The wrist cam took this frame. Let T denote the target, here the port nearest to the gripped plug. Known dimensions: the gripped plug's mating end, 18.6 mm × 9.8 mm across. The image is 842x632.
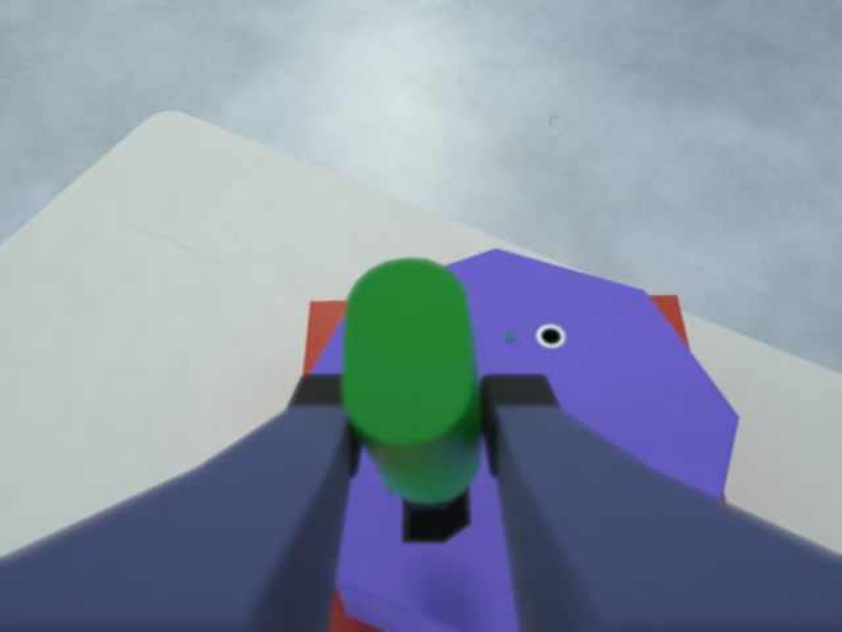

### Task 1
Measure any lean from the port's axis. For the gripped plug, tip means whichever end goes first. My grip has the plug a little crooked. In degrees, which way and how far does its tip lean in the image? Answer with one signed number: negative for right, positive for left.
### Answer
-4°
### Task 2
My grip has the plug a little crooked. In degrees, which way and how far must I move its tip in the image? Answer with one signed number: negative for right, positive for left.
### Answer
4°
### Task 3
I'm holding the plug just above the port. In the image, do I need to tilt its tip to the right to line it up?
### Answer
No
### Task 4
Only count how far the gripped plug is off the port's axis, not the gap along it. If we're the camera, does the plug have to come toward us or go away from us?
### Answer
away from us
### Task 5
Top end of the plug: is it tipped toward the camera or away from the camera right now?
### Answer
toward
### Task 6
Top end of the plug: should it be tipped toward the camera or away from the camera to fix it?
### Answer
away
